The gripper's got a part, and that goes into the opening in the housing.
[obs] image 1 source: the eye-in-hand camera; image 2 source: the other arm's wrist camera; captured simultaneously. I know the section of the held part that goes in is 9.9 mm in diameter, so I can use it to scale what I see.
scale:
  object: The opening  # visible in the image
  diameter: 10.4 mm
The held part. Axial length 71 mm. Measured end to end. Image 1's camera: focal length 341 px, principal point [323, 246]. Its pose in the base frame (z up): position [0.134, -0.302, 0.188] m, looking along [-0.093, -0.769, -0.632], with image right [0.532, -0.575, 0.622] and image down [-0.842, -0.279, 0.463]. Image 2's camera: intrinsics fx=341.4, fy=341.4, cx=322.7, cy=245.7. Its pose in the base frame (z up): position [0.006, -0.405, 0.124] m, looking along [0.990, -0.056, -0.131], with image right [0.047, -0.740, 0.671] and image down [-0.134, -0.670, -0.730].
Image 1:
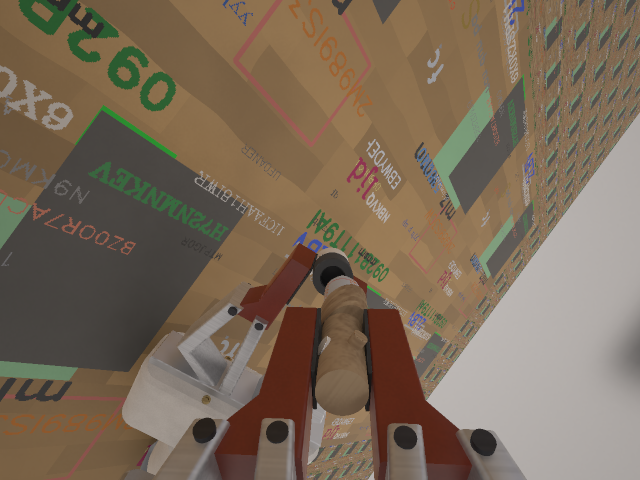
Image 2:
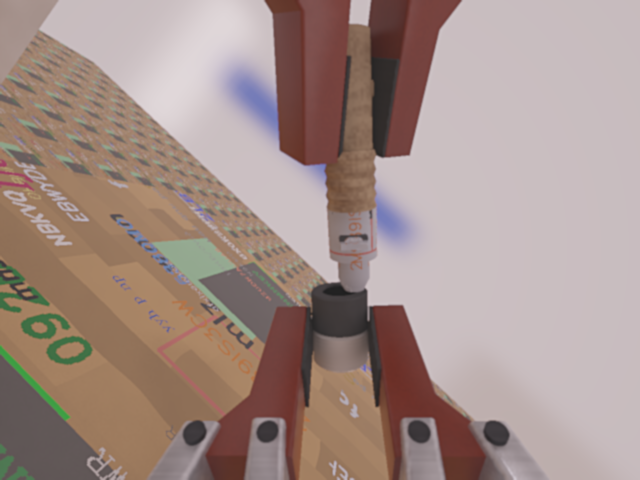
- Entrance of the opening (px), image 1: [332, 278]
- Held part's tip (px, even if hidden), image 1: [342, 283]
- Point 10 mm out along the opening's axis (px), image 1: [333, 285]
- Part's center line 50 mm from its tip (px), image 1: [342, 345]
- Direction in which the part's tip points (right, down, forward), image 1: [0.06, -0.26, 0.96]
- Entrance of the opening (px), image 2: [339, 289]
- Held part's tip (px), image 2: [354, 287]
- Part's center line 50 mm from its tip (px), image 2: [348, 119]
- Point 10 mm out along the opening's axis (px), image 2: [338, 259]
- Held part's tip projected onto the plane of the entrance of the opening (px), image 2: [354, 289]
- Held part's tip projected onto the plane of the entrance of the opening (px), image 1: [342, 283]
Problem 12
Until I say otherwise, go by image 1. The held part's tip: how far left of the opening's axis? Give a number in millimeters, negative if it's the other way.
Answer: -3.8
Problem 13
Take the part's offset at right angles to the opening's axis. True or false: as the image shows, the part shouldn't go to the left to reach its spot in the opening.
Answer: False
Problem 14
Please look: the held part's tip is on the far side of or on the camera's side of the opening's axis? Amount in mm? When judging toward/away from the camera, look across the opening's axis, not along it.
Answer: Far side, 3.0 mm
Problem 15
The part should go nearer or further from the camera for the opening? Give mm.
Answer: Nearer, 3.0 mm.
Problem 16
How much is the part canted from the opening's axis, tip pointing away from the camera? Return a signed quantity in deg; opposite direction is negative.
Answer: -3
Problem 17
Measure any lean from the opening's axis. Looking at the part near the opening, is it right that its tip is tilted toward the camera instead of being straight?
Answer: Yes
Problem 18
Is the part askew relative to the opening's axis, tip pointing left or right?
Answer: Right
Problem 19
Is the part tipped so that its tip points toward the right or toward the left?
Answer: Its tip points toward the right.
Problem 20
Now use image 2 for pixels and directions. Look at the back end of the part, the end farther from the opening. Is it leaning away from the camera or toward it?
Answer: Toward it
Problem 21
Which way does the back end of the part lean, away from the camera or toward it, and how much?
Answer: Toward the camera, 5 degrees.
